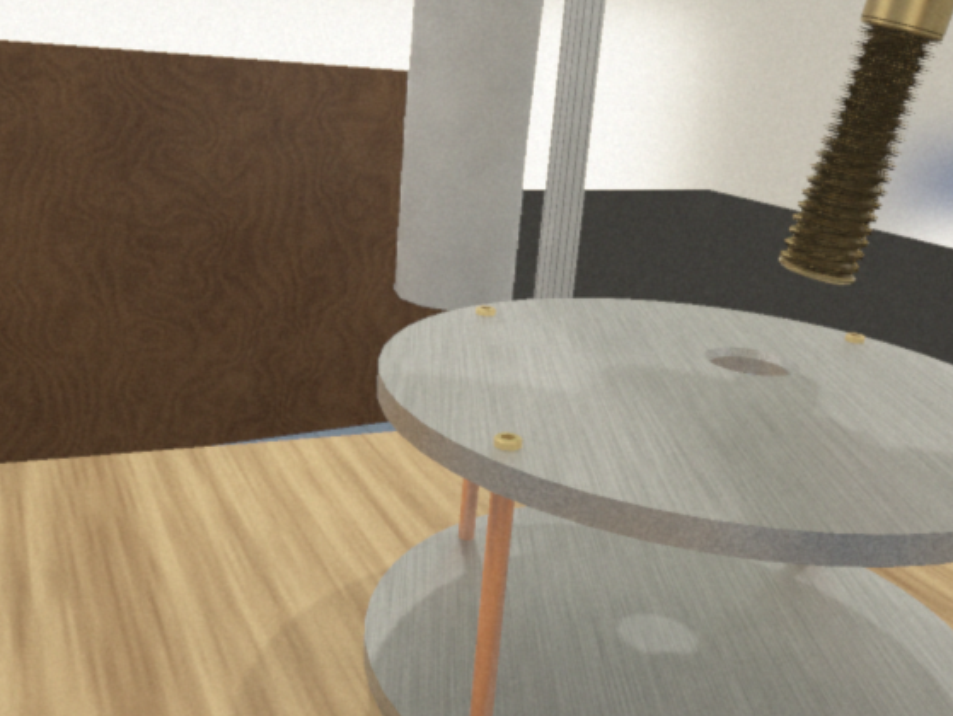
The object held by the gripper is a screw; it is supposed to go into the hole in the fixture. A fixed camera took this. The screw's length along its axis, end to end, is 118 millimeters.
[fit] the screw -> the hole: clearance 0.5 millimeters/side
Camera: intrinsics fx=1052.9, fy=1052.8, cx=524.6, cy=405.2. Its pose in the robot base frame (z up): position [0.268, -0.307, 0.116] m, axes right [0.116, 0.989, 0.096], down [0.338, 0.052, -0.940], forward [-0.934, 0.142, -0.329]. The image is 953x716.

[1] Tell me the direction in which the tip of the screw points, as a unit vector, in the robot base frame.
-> [-0.06, -0.13, -0.99]
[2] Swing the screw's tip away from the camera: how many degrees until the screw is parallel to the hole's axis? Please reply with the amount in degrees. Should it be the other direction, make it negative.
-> -0.1
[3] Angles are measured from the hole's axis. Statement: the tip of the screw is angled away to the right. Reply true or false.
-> false
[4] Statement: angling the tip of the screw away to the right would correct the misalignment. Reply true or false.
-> true
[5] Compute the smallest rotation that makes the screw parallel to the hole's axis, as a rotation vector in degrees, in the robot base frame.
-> [8, -3, 0]
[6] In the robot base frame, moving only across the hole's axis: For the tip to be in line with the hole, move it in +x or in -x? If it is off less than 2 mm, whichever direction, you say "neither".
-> -x
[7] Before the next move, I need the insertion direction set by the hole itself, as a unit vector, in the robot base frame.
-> [0.00, 0.00, -1.00]
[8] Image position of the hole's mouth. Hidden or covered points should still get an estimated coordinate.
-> (750, 361)
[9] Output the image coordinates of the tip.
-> (815, 272)
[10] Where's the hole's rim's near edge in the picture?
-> (748, 371)
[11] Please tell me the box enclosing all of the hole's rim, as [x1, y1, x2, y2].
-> [711, 349, 791, 373]
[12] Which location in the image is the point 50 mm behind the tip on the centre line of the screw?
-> (887, 68)
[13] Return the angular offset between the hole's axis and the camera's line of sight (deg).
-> 74.8°
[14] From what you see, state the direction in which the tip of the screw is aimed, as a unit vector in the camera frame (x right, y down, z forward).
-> [-0.23, 0.90, 0.36]
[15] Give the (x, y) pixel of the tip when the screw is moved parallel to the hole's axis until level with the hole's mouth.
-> (796, 370)
